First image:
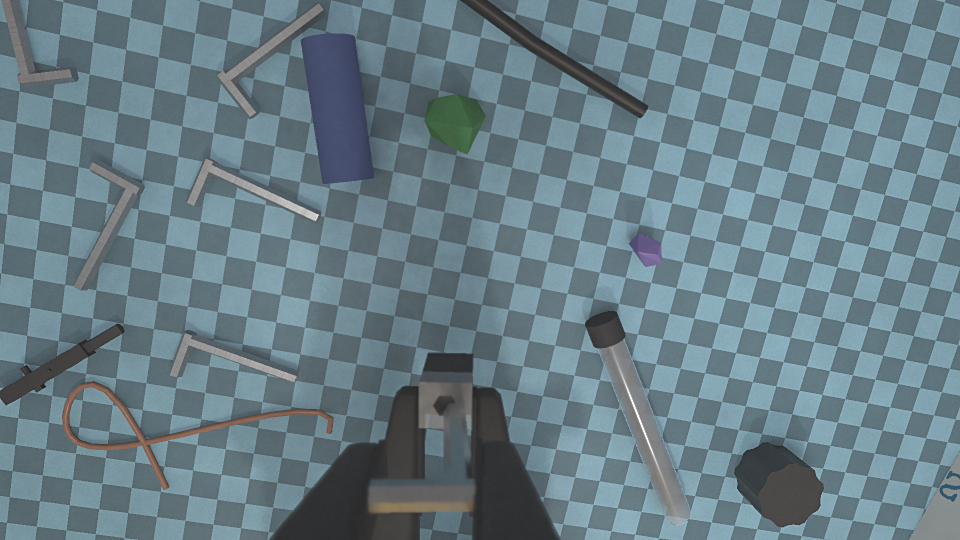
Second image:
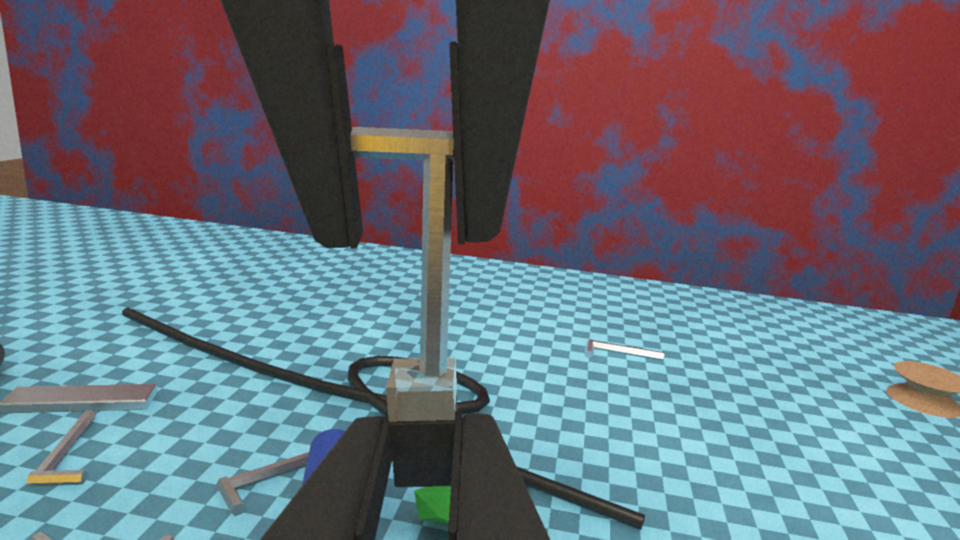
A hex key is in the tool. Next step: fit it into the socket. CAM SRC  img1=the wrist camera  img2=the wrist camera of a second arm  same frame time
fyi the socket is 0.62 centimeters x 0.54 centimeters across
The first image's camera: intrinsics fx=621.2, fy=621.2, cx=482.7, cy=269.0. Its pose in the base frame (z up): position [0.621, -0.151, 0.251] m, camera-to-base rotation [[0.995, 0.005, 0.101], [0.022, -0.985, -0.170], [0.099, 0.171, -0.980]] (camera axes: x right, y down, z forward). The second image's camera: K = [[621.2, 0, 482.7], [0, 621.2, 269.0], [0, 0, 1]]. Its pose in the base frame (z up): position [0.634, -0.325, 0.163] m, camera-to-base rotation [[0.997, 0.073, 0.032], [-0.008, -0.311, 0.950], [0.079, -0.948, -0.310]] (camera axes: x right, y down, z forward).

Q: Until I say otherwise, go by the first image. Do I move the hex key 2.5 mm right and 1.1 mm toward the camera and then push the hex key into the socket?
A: Not yet. That move goes the wrong way. Swing the hex key's back end 3° left and 5° away from the camera, pivoting on its tip. Move the hex key 2.5 mm left and 1.1 mm toward the camera. Then push it straight in.
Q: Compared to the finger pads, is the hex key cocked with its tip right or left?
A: Left
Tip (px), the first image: [454, 412]
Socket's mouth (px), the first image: [445, 405]
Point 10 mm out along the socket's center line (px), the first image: [442, 423]
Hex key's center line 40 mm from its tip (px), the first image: [458, 483]
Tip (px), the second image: [433, 373]
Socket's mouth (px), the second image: [422, 371]
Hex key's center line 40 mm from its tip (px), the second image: [438, 172]
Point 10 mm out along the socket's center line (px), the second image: [419, 326]
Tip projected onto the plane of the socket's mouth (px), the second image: [433, 374]
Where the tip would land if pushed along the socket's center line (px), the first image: [454, 411]
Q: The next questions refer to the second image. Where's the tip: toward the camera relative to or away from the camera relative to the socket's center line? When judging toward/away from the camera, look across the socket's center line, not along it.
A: Toward
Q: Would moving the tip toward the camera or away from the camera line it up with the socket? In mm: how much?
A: Away, 1.7 mm
